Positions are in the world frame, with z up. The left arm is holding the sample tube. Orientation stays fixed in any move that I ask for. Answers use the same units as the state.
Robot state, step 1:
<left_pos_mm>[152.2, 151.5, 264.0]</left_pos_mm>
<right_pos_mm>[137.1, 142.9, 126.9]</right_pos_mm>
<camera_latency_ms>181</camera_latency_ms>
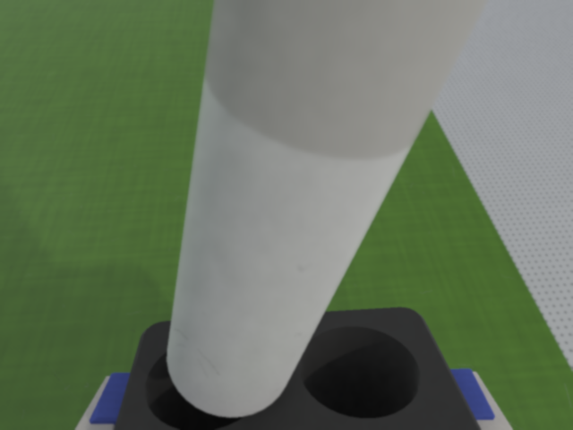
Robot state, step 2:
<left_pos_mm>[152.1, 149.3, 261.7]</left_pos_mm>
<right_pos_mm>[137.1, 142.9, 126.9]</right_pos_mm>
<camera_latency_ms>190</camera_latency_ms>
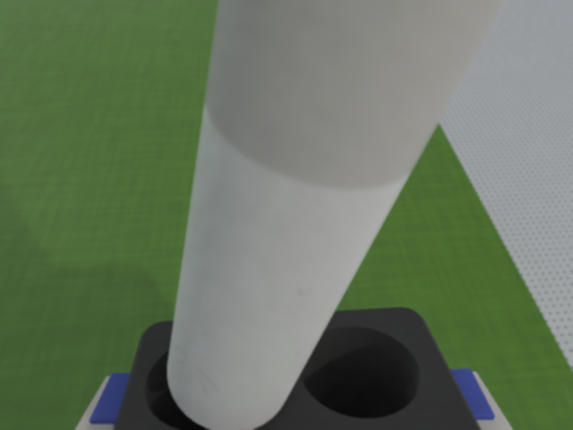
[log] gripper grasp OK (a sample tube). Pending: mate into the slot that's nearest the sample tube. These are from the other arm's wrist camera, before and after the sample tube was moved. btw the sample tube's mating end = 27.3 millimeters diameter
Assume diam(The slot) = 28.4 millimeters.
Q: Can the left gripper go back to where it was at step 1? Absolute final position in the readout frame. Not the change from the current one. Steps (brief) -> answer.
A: Now at [152.1, 149.3, 261.7]
Move by [0.1, 2.2, 2.3]
x: 152.1 + 0.1 = 152.2
y: 149.3 + 2.2 = 151.5
z: 261.7 + 2.3 = 264.0
So: [152.2, 151.5, 264.0]
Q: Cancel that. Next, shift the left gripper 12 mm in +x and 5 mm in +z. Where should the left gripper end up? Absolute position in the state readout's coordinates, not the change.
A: [164.1, 149.3, 266.7]
